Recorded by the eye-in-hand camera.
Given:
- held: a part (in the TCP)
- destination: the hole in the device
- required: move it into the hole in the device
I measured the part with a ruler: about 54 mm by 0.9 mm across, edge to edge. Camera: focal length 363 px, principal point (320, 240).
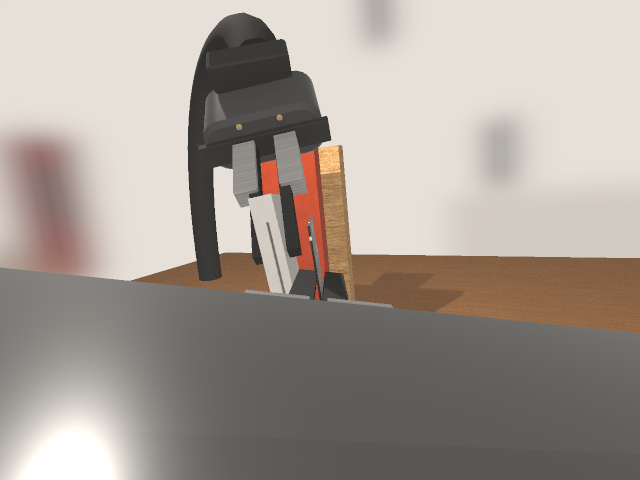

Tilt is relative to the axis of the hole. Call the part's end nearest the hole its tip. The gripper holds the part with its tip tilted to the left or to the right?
The tip is tilted to the left.
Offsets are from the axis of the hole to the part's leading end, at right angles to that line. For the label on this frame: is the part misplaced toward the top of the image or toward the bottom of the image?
Top
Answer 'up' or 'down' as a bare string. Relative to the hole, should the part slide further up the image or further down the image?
down
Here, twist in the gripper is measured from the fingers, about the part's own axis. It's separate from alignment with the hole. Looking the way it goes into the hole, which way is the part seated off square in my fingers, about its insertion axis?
Counterclockwise
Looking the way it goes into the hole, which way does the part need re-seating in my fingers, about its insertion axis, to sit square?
Clockwise
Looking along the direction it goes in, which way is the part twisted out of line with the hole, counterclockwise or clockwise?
It's twisted 3° clockwise out of line.
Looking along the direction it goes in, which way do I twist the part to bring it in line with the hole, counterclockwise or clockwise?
Twist it 3° counterclockwise.
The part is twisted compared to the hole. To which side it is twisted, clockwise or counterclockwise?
Clockwise
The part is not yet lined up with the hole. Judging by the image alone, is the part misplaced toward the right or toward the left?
Toward the right
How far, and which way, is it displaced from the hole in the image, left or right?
25.4 mm right
